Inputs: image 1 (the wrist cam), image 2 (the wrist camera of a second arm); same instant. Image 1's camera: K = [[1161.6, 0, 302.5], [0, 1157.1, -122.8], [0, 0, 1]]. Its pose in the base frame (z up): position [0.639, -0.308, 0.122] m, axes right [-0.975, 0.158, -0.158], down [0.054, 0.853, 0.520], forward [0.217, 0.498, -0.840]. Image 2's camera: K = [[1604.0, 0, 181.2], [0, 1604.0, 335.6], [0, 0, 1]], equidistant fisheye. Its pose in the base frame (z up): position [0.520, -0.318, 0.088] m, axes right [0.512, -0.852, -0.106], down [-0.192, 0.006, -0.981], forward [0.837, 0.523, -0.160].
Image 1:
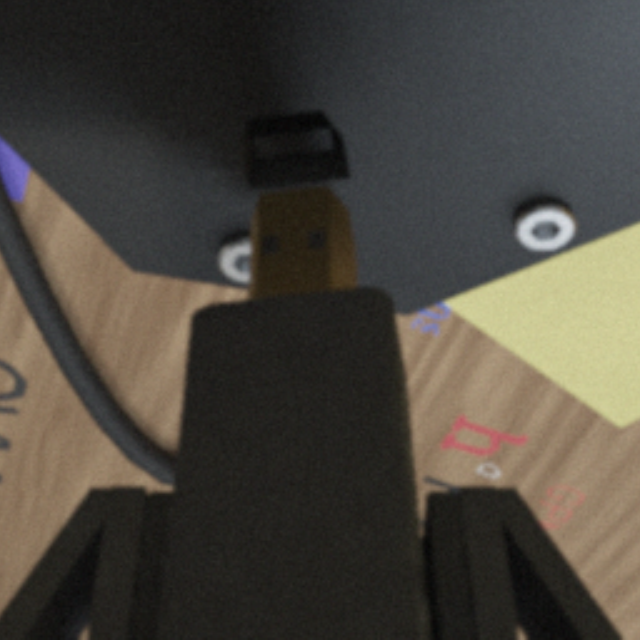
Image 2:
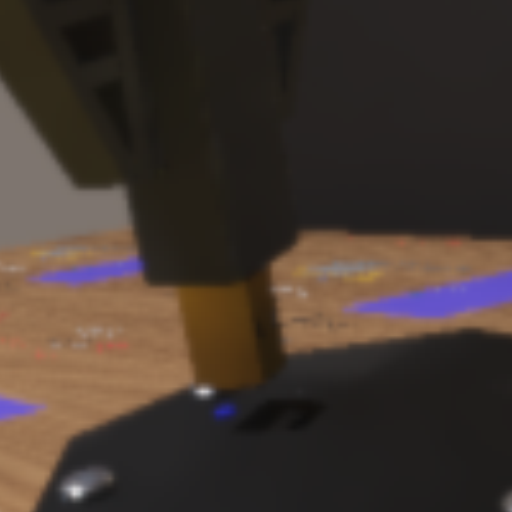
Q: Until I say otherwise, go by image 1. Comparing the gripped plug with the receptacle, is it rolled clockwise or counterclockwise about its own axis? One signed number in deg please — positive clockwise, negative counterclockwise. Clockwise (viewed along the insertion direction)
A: 0

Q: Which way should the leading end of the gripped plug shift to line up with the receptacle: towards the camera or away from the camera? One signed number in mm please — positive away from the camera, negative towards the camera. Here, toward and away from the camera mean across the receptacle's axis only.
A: -3

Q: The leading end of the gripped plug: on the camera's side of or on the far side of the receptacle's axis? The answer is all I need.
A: far side

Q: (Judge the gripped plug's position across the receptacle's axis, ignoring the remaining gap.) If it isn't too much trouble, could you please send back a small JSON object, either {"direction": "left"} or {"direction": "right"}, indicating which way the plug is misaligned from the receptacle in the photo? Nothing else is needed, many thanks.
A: {"direction": "right"}

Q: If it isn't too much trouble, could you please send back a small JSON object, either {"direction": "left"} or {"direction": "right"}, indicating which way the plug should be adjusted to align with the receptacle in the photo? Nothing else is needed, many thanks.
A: {"direction": "left"}
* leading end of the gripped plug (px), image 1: x=301, y=219
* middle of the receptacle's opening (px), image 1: x=293, y=149
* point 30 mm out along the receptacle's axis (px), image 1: x=289, y=496
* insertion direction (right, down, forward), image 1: [0.00, -0.50, 0.86]
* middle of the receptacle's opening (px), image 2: x=282, y=415
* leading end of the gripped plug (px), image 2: x=245, y=376
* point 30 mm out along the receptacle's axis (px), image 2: x=230, y=131
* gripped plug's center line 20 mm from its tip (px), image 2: x=209, y=189
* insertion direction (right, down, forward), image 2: [0.19, 0.94, 0.29]
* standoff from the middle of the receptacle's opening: 4 mm
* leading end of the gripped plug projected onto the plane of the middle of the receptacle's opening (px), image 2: x=252, y=415
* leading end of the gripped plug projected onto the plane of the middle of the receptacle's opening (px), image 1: x=301, y=179

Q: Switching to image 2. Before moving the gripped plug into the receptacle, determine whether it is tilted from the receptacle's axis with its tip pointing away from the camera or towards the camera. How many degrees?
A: 0 degrees
